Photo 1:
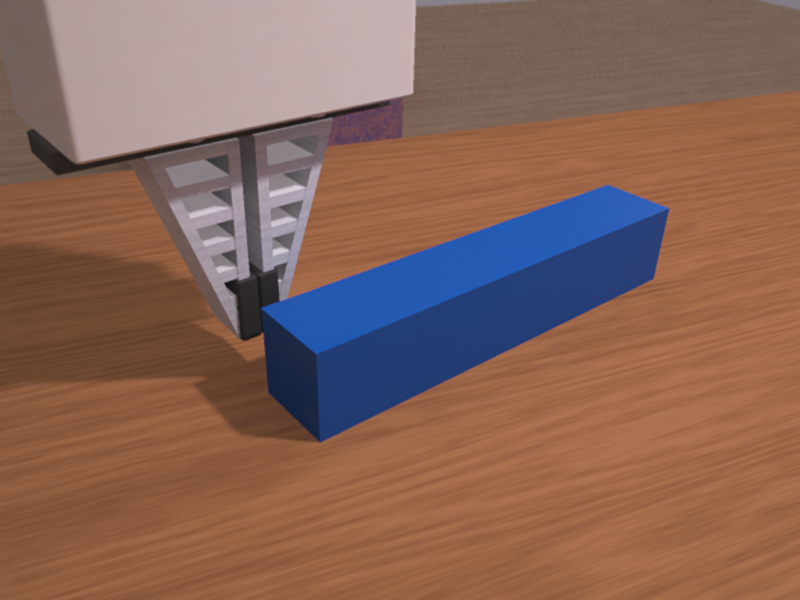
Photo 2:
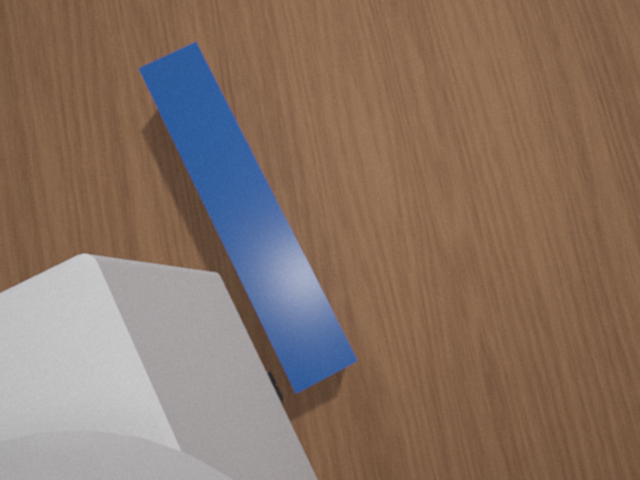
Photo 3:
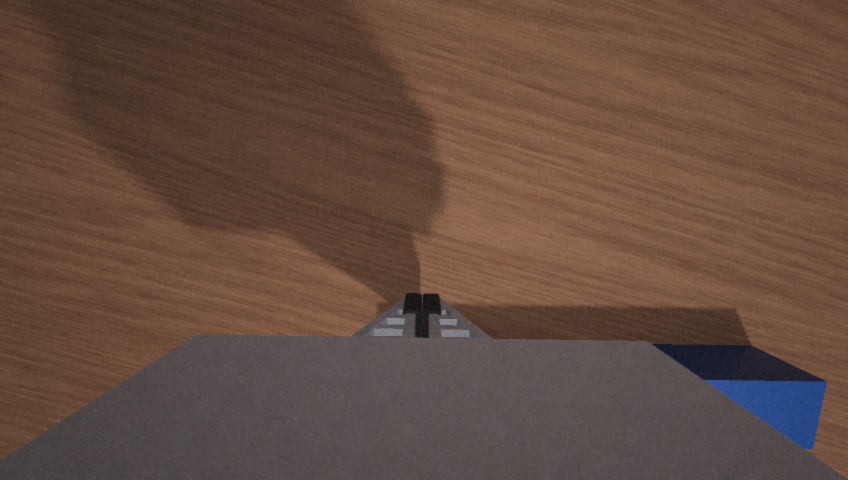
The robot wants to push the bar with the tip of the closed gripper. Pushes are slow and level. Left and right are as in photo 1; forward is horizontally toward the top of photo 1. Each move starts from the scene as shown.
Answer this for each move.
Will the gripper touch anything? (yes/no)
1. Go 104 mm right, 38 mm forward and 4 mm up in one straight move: yes
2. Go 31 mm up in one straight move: no
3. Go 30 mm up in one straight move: no
